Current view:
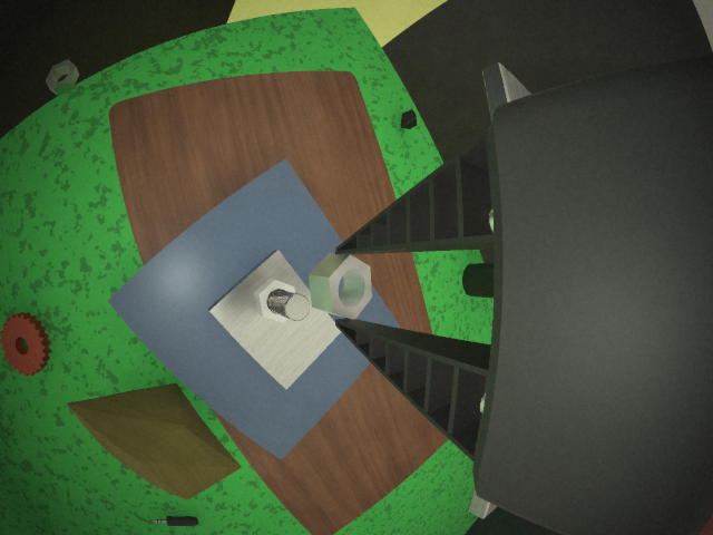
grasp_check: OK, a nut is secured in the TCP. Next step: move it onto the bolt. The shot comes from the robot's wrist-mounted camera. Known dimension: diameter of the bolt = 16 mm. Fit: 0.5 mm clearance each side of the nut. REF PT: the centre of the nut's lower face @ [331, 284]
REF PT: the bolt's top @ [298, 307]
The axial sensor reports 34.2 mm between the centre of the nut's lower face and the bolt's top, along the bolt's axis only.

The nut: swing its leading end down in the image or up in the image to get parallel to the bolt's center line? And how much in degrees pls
1° down

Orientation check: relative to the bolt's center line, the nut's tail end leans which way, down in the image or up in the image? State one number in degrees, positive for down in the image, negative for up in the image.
1

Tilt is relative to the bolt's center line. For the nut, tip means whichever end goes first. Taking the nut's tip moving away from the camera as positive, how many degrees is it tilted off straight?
-14°

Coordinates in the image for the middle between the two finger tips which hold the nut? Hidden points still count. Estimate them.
[342, 286]

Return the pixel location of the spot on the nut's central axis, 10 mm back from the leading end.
[346, 287]

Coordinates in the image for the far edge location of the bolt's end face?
[309, 309]

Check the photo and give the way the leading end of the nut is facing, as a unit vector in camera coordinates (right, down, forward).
[-0.74, -0.07, 0.67]

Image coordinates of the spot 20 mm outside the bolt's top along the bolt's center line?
[313, 312]

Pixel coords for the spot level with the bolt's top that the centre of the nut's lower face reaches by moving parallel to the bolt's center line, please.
[301, 281]
